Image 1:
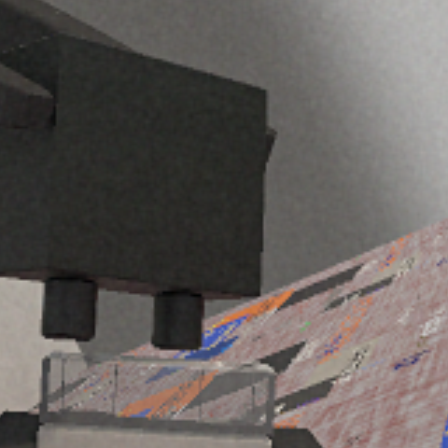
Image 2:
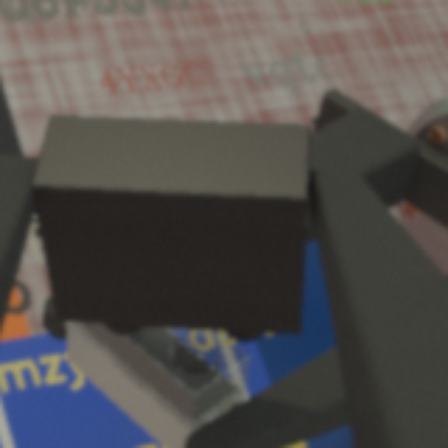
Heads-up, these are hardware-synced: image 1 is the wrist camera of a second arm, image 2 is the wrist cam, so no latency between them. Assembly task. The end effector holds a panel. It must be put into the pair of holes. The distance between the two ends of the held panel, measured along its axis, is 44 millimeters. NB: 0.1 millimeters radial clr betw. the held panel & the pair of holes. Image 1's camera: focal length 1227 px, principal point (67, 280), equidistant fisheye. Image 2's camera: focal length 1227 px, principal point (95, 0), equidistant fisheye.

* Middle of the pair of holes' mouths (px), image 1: (159, 360)
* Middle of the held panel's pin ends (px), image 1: (124, 344)
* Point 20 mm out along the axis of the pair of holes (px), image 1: (166, 234)
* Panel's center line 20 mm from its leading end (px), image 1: (130, 218)
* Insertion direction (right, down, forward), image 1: [-0.05, 1.00, 0.02]
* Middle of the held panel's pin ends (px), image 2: (185, 323)
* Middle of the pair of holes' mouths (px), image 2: (155, 319)
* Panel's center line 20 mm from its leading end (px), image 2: (180, 253)
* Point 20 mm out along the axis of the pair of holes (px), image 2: (158, 244)
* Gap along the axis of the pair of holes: 2.4 mm
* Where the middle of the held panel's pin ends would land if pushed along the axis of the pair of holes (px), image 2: (184, 331)
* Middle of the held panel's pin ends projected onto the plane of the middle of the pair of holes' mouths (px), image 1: (123, 359)
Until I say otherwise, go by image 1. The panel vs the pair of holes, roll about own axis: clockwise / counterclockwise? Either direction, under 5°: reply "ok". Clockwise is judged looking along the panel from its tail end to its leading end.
Counterclockwise
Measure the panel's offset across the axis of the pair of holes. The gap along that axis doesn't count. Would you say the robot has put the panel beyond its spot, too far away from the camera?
No
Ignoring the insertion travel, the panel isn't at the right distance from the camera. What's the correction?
Move it farther from the camera.
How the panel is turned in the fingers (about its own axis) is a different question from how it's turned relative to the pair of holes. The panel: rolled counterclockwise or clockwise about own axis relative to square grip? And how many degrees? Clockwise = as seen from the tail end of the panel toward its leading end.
5° clockwise
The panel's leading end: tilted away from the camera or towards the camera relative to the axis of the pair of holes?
Towards
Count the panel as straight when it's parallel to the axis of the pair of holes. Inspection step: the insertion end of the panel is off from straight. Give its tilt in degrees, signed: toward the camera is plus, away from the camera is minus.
7°
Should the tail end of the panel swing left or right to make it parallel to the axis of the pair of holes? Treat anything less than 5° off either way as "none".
none
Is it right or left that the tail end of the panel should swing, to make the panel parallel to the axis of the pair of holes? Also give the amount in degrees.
0°
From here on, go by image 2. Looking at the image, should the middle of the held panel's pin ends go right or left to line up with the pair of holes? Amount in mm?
5.4 mm left
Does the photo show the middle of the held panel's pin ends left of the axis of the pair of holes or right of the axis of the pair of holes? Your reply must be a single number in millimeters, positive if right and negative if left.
5.4
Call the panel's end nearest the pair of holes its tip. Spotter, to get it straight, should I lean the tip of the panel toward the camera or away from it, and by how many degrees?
Toward the camera, 5°
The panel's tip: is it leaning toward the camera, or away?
away
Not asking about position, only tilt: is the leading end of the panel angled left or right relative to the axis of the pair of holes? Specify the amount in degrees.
5° right
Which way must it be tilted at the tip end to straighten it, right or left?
left
